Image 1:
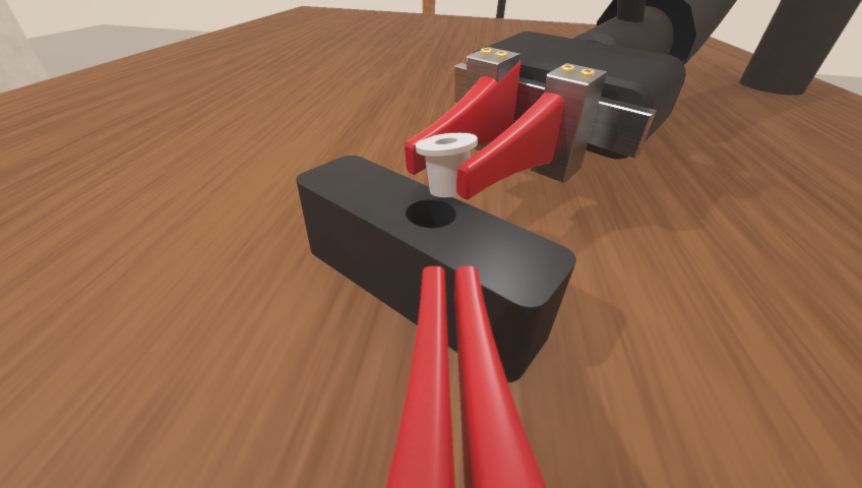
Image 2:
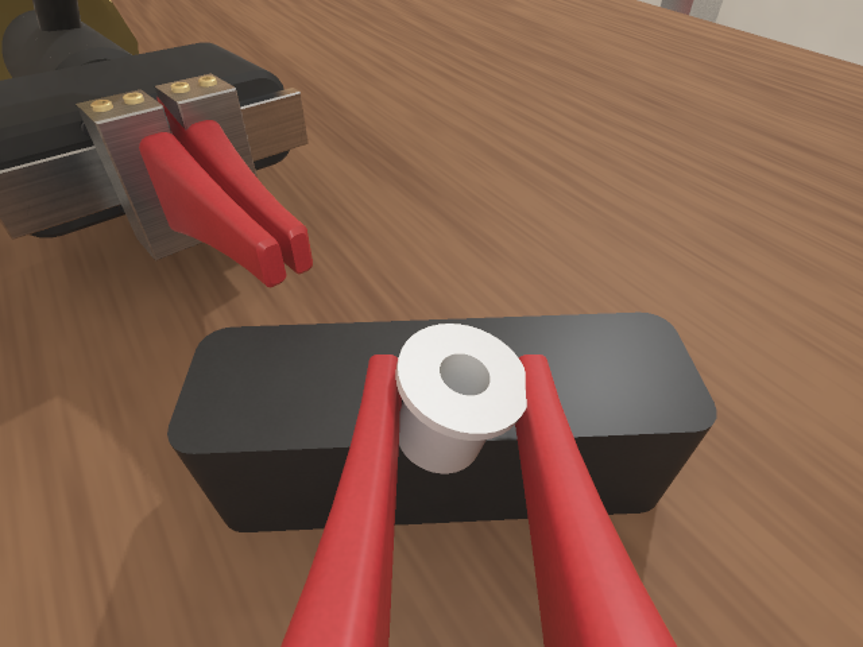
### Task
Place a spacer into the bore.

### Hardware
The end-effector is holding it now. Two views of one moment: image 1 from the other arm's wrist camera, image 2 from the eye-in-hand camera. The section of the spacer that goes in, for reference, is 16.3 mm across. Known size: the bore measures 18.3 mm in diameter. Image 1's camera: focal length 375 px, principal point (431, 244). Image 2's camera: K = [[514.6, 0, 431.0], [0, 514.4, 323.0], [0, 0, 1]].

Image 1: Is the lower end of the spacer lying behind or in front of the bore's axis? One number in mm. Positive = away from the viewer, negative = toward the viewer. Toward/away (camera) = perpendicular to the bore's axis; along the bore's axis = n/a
12

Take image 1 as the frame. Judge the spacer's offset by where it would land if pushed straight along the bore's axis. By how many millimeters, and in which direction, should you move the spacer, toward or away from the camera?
12 mm toward the camera

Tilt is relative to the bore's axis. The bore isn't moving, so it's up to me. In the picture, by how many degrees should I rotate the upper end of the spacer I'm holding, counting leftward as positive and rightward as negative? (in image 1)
-10°

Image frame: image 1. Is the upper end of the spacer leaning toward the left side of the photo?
Yes

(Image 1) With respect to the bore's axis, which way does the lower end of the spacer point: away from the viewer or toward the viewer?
Toward

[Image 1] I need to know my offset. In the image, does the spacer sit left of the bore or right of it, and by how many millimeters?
Right of it, 7 mm

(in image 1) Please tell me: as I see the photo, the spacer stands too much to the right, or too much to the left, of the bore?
Too much to the right
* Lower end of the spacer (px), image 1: (451, 188)
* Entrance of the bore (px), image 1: (430, 213)
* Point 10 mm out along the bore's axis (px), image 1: (432, 188)
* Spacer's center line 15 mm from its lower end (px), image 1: (447, 150)
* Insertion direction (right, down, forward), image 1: [-0.04, 0.78, 0.62]
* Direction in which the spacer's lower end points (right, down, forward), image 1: [0.13, 0.86, 0.49]
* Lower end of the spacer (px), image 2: (438, 433)
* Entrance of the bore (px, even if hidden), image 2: (426, 383)
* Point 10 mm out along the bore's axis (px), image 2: (426, 352)
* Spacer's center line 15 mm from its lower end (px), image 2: (459, 385)
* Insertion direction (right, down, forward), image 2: [0.00, 0.70, 0.72]
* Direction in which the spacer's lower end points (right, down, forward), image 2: [-0.22, 0.67, 0.70]
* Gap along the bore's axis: 3 mm
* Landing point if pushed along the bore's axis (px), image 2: (438, 442)
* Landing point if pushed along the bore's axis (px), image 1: (450, 196)
